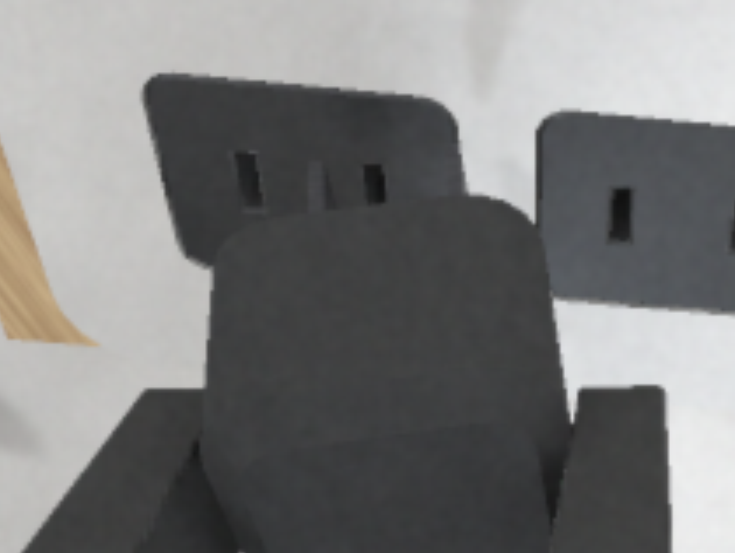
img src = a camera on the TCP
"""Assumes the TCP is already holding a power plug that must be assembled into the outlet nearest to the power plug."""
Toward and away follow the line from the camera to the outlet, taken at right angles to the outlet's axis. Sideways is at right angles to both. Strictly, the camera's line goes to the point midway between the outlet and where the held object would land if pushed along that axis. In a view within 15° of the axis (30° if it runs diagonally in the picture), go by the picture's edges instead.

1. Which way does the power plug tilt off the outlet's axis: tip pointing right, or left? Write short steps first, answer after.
Tip at [390, 177]
30 mm back along its center line: [401, 399]
If it were straight, that would be at [331, 400]
The difference has a component of 66.6 px right
At about 12.44 px/mm, that's 66.6 / 12.44 = 5.4 mm
Its rear end leans asin(5.4 / 30) = 10° that way, so its tip points left
Answer: left

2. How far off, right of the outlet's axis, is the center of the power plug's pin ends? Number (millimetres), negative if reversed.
+6.8

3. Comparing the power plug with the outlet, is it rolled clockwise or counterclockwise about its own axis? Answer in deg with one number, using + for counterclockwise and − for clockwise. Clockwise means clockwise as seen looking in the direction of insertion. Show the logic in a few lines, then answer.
Across its tip, its midline runs from [315, 187] to [464, 168]
Matched to the outlet, that would run from [314, 179] to [464, 175]
So it's rolled about 7° counterclockwise
Answer: +7

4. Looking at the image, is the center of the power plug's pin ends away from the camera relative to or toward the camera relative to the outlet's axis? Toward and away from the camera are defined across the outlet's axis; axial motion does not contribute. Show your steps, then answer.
Tip at [390, 177], outlet at [312, 189]
Gap along the axis ≈ 5.3 mm
Pushed straight in, it lands at [399, 144]
Its miss has a component of 70.7 px toward the camera
Scale that way ≈ 7.9 px/mm
Offset = 70.7 / 7.9 = 8.9 mm
Answer: toward

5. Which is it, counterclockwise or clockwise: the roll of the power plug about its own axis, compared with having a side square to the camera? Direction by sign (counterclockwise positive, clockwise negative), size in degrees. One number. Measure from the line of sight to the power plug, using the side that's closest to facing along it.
+9
